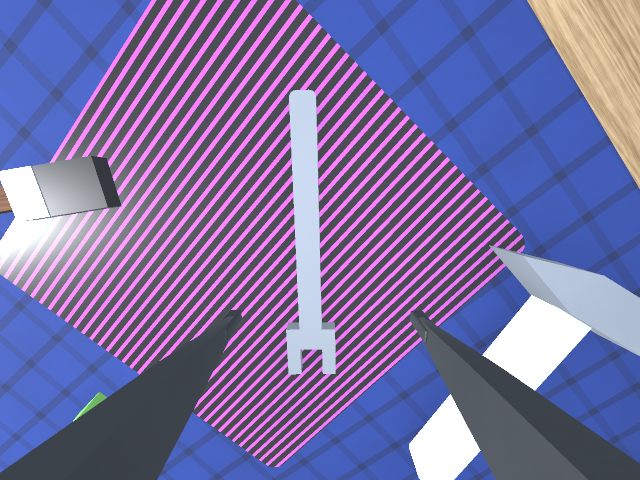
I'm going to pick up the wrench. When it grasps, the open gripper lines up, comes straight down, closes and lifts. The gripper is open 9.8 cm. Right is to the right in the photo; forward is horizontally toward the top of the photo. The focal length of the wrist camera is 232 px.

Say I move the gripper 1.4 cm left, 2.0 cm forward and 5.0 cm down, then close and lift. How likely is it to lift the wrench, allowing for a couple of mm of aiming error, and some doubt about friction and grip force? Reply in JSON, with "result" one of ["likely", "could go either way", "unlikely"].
{"result": "likely"}

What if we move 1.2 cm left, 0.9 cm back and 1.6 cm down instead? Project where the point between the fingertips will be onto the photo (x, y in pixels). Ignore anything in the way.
[306, 315]

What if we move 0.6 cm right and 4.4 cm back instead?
[334, 380]

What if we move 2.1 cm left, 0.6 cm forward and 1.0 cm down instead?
[292, 298]

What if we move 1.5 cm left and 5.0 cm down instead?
[305, 283]

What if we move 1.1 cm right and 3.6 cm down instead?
[340, 290]

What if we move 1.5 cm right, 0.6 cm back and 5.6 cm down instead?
[343, 286]

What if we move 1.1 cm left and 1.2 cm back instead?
[306, 333]

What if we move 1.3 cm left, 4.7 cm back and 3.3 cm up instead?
[297, 438]
